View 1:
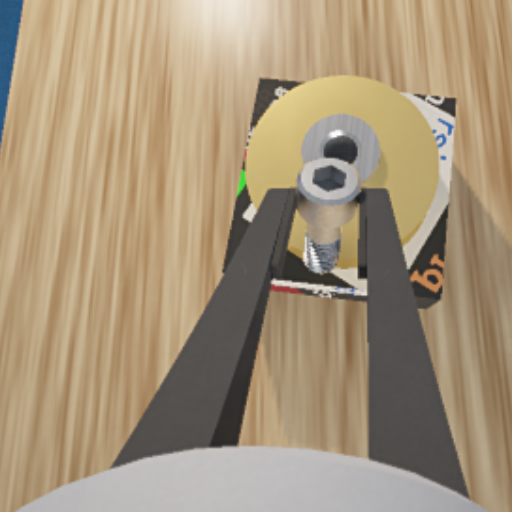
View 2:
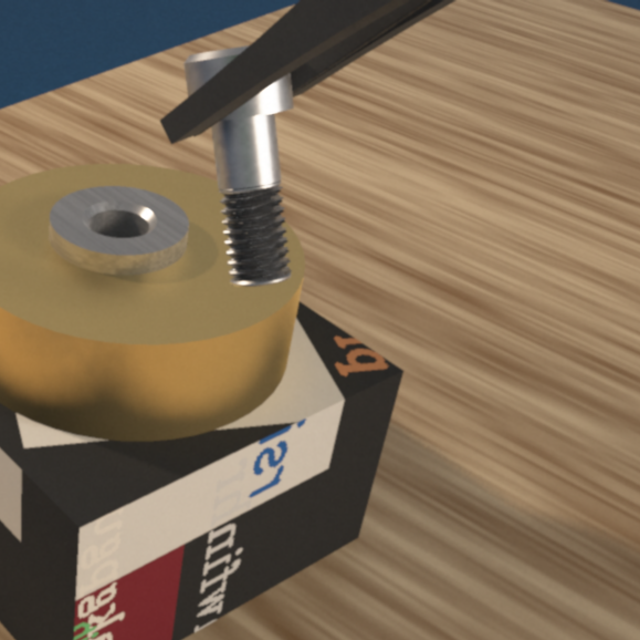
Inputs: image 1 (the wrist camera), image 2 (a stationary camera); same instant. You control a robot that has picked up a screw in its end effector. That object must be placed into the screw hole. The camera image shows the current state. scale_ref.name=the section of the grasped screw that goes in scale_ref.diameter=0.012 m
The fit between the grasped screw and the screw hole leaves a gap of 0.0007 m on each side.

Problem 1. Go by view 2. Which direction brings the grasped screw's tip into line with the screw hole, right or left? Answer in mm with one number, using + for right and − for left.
-29.7
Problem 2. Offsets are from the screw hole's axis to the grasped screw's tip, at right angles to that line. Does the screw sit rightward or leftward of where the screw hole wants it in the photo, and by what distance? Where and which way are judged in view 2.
Rightward, 29.7 mm
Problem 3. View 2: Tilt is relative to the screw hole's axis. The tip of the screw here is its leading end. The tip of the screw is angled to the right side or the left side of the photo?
It is angled to the right side.
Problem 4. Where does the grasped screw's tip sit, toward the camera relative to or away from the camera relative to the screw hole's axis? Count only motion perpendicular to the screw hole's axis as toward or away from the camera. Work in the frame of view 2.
toward
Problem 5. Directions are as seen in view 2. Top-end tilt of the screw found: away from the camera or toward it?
The top end is tilted 21° away from the camera.
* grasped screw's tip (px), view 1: x=321, y=259
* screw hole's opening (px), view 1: x=340, y=150
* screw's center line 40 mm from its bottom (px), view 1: x=329, y=182
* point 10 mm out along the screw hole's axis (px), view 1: x=339, y=140
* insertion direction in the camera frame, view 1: [0.00, 0.28, 0.96]
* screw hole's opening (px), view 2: x=119, y=219
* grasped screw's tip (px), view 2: x=260, y=280
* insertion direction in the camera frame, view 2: [-0.06, 0.77, 0.63]
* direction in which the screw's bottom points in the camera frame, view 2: [0.15, 0.95, 0.29]
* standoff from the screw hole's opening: 8.2 mm
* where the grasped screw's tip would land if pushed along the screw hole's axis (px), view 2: x=254, y=316
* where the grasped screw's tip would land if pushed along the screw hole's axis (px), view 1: x=322, y=263
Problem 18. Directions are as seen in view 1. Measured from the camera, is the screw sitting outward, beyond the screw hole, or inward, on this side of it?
Inward
